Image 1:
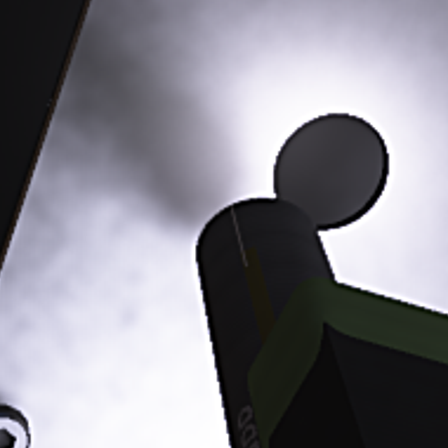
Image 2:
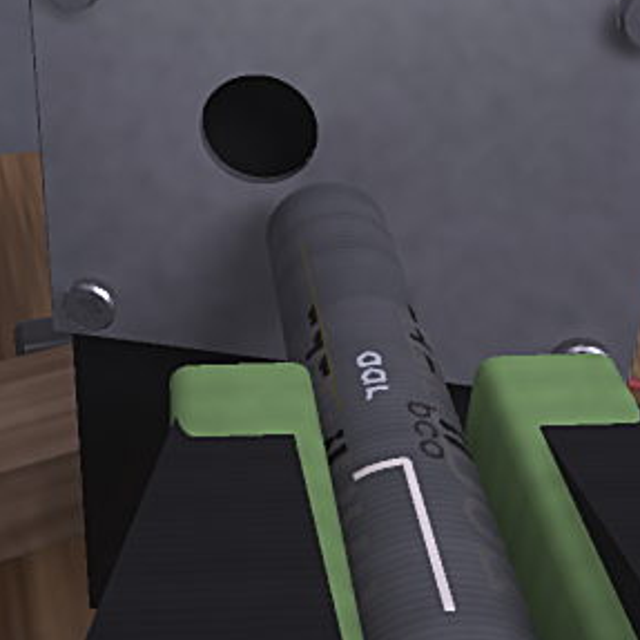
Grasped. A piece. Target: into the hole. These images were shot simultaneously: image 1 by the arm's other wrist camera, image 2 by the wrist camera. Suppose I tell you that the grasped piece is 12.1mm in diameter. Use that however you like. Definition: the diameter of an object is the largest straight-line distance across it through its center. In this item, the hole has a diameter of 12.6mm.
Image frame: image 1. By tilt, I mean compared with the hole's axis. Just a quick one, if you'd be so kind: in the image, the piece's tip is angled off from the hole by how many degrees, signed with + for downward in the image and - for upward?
-12.3°

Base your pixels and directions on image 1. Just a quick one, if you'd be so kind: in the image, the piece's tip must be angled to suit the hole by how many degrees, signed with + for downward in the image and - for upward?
+12.3°

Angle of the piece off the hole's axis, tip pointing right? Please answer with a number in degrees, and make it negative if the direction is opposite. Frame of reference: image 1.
8.1

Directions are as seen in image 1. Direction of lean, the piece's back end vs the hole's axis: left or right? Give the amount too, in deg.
left, 8.1°

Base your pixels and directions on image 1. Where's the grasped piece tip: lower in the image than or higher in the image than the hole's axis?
lower

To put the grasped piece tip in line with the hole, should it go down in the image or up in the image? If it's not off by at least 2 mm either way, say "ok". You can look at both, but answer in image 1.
up
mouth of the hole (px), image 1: (331, 172)
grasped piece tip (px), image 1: (257, 250)
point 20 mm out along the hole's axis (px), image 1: (420, 243)
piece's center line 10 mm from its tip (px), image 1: (275, 315)
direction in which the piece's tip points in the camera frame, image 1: [-0.04, -0.49, 0.87]
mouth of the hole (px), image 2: (258, 130)
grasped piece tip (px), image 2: (325, 231)
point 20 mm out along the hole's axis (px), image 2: (223, 224)
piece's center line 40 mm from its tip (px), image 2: (417, 572)
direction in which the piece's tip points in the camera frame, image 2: [-0.04, -0.49, 0.87]
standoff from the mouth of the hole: 6.6 mm
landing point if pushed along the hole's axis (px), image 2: (331, 200)
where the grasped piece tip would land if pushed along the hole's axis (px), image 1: (237, 226)
